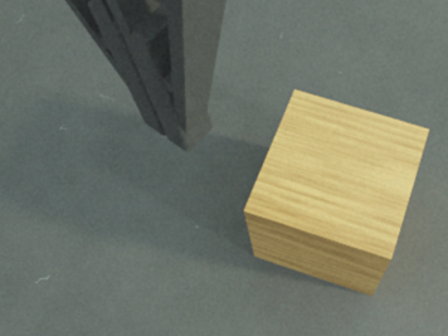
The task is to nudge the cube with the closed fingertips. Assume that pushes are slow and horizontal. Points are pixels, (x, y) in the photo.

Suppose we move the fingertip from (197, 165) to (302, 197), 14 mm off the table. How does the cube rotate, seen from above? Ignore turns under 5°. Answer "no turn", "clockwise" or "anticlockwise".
no turn
